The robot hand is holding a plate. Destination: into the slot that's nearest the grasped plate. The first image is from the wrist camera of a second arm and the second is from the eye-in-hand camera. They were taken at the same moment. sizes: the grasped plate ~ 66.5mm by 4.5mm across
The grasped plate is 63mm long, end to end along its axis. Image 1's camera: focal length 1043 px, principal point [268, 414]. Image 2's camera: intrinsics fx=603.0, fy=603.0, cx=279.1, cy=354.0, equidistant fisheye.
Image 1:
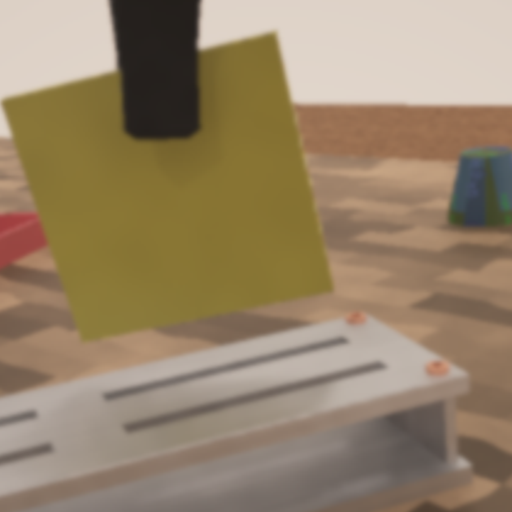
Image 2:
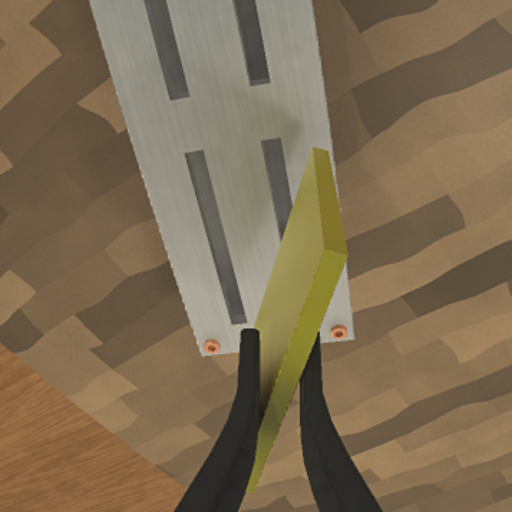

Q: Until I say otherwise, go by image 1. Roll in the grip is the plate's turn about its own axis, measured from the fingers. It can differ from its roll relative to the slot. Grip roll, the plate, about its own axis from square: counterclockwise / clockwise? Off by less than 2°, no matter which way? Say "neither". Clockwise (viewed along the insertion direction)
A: clockwise
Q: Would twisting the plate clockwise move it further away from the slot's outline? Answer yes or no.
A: Yes
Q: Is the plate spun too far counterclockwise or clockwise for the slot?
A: Clockwise
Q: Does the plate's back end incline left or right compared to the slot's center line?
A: left
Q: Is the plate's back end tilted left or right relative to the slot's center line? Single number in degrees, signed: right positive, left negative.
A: -7
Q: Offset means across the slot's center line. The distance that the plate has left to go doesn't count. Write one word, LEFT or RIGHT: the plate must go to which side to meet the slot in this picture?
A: RIGHT
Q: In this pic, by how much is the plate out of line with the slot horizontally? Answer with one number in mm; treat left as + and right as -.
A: +4.0 mm
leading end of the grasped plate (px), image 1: [206, 315]
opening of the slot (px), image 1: [229, 367]
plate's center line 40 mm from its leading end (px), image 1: [163, 161]
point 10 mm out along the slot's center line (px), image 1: [224, 331]
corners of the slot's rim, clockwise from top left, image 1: [101, 393], [342, 336], [351, 342], [106, 401]
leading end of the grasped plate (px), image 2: [285, 252]
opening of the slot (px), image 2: [288, 236]
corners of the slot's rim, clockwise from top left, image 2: [260, 140], [280, 137], [311, 315], [294, 317]
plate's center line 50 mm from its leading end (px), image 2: [284, 355]
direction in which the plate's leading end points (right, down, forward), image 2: [0.02, -0.60, 0.80]
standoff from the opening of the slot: 15.5 mm
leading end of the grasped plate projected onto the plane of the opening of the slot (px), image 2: [285, 225]
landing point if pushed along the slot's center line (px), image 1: [214, 371]
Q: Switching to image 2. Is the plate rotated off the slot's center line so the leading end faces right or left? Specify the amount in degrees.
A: 0°
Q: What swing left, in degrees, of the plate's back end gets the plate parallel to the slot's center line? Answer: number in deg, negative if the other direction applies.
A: 0
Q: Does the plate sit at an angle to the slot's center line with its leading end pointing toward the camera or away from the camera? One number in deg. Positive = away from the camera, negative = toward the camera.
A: 7
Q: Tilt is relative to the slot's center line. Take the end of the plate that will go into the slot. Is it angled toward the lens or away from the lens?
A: Away from the lens
